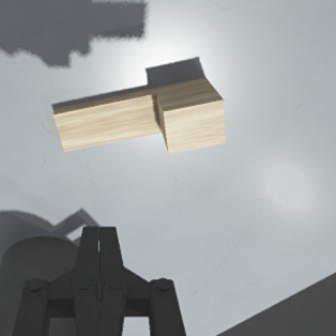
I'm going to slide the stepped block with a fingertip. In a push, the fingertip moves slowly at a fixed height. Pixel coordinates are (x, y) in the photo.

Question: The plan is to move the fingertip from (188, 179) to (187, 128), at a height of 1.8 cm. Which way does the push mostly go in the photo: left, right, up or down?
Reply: up

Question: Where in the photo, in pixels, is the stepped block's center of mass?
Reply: (158, 116)

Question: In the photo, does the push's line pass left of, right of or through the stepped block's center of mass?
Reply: Right of it

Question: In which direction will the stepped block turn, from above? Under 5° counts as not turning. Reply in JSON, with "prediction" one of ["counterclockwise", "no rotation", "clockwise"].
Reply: {"prediction": "counterclockwise"}
